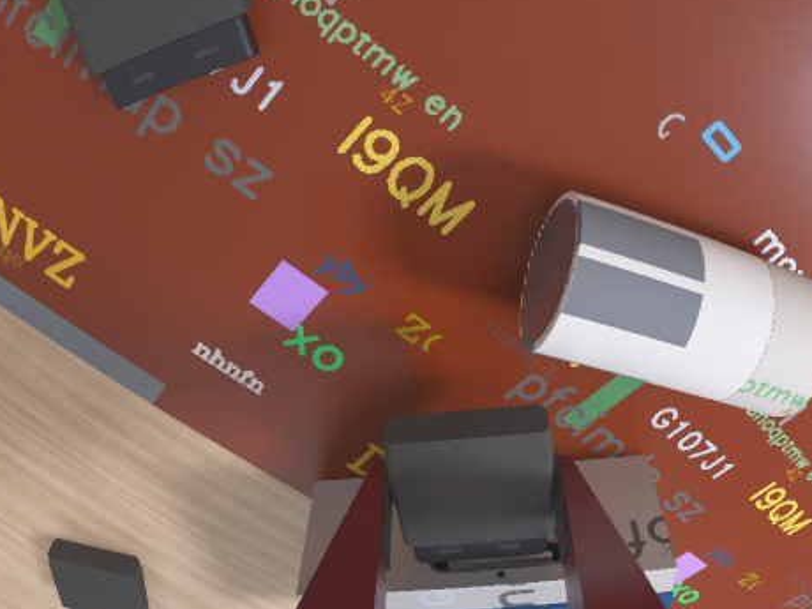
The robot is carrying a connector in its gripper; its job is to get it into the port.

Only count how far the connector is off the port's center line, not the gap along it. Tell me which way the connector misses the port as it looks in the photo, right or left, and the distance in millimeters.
Left, 4 millimeters
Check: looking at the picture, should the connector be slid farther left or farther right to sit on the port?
Farther right
